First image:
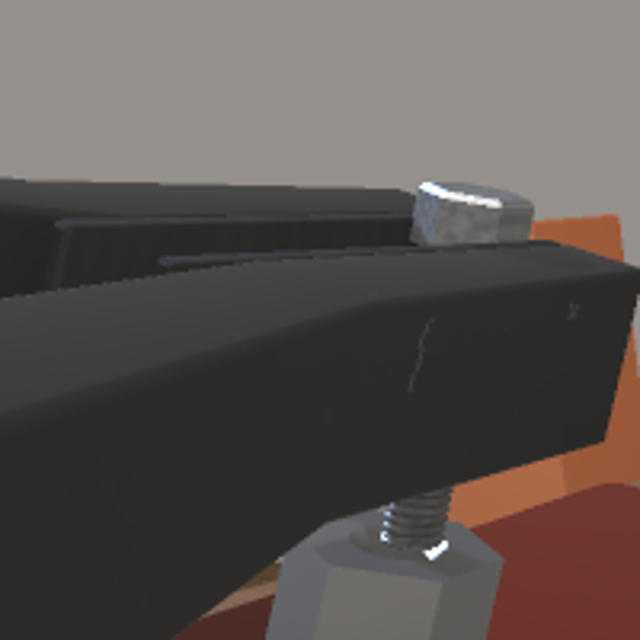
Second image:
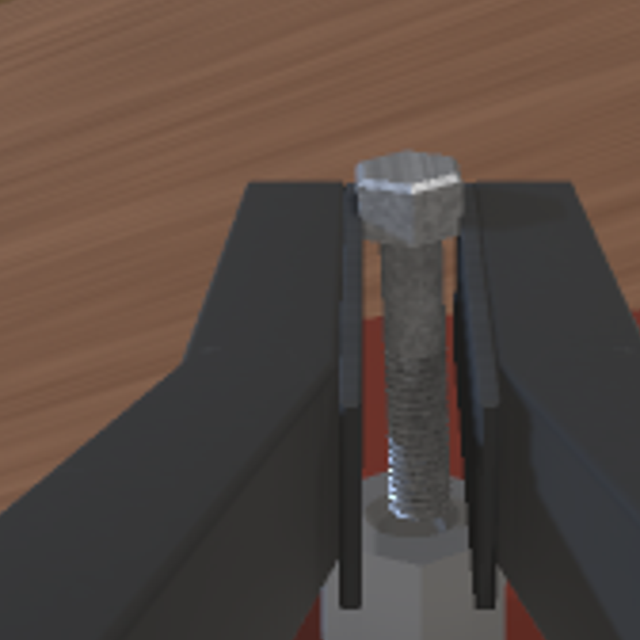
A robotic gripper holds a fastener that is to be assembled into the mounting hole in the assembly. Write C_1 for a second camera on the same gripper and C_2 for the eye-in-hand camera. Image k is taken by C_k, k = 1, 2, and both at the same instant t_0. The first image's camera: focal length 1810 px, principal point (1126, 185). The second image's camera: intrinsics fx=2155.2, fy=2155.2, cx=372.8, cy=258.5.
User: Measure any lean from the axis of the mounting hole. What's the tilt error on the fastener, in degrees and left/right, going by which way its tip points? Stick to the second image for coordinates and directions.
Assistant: 2° right
